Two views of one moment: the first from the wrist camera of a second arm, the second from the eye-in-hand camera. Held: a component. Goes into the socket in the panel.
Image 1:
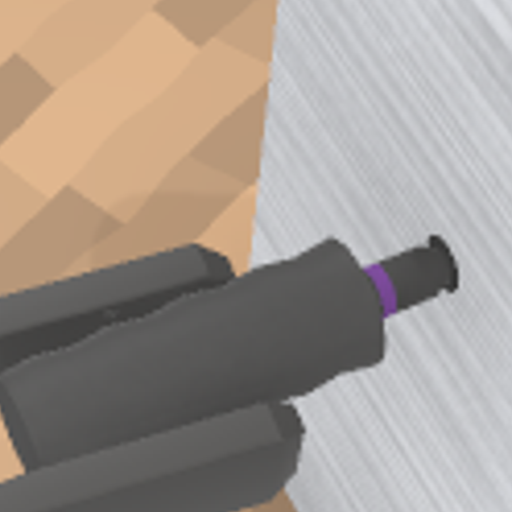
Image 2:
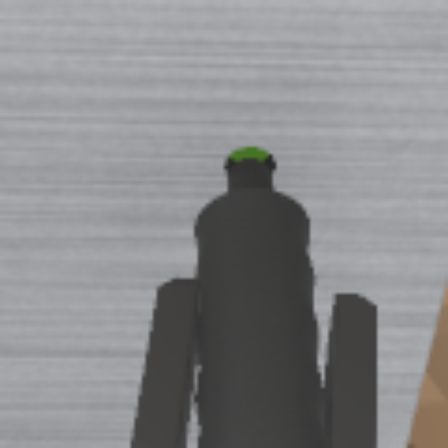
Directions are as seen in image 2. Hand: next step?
It's lined up and straight, so push it straight in.
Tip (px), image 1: (440, 265)
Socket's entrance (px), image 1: (442, 263)
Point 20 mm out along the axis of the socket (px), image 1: (175, 373)
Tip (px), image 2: (249, 169)
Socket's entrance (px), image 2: (250, 166)
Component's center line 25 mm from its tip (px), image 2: (260, 424)
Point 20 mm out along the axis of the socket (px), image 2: (259, 361)
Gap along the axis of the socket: 0.0 cm
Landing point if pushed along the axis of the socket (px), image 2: (249, 167)
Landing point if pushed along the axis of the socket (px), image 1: (442, 265)
